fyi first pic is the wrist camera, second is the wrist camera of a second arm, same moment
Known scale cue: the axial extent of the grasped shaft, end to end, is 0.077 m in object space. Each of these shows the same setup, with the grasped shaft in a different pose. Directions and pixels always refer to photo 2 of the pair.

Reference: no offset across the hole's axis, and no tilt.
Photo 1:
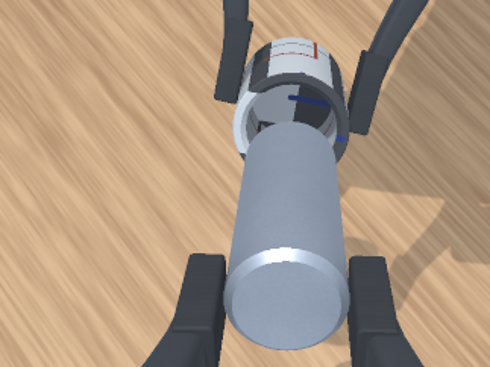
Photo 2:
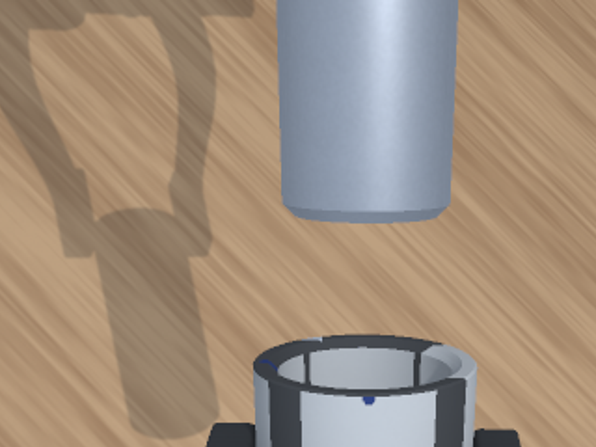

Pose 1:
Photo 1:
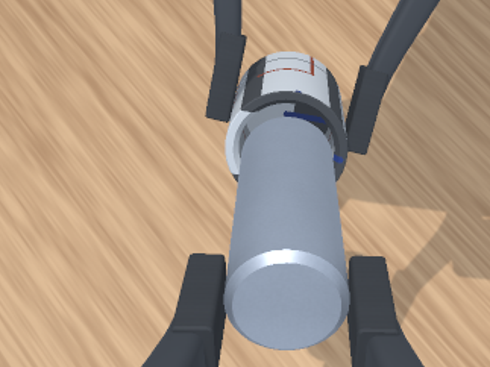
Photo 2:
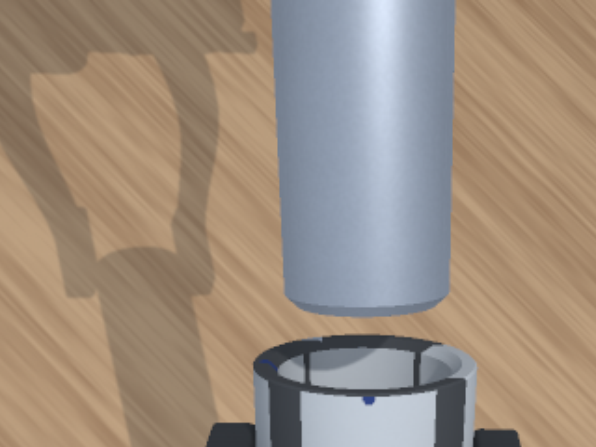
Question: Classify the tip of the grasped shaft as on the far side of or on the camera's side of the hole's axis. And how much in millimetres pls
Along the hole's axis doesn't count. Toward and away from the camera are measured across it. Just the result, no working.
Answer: Camera's side, 2.8 mm

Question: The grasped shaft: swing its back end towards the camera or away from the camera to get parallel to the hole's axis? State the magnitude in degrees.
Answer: Towards, 1°

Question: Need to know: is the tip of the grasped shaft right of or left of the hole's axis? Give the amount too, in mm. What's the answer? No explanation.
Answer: Right, 0.3 mm
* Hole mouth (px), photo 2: (365, 360)
